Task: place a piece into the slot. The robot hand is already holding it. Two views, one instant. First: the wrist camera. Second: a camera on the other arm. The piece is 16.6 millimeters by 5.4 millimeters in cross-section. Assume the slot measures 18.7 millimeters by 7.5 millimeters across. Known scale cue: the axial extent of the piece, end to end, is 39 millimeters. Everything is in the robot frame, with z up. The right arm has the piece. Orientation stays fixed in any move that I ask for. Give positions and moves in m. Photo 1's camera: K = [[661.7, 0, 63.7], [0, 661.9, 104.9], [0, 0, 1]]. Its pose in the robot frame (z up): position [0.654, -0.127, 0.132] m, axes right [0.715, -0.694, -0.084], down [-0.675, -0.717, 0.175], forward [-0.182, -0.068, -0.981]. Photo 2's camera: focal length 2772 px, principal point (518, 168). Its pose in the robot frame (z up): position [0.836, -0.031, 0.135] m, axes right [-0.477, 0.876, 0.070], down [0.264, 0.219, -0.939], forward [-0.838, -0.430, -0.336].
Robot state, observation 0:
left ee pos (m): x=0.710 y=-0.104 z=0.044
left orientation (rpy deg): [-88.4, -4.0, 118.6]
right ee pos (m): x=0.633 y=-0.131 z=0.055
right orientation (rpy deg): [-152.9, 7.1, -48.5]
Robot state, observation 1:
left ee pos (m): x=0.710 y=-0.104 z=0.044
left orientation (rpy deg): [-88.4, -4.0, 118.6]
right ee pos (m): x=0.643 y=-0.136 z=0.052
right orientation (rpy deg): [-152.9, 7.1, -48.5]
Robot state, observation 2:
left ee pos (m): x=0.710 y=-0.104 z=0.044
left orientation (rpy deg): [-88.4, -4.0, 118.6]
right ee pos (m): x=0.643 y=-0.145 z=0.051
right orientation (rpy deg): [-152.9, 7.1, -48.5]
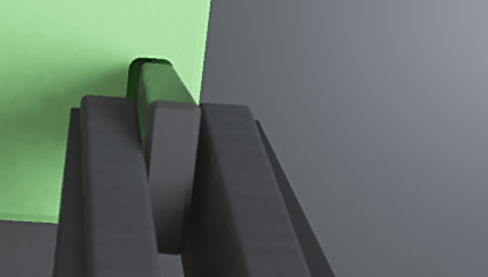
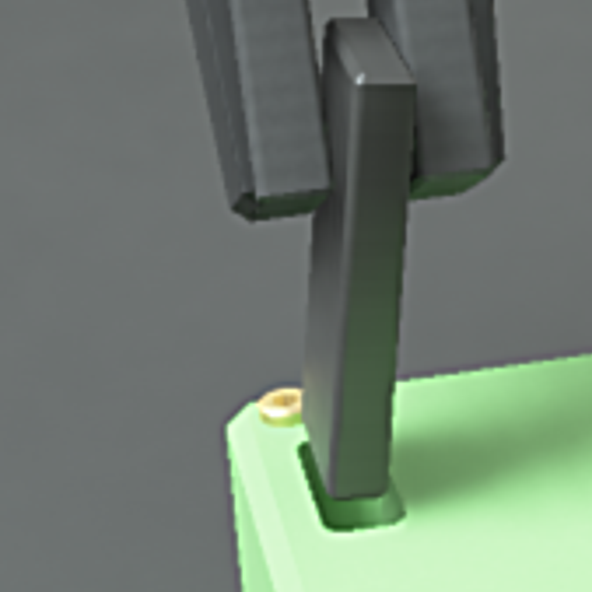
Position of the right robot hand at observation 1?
x=0.643 y=-0.136 z=0.052
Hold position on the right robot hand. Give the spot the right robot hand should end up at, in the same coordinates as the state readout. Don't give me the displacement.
x=0.643 y=-0.145 z=0.051
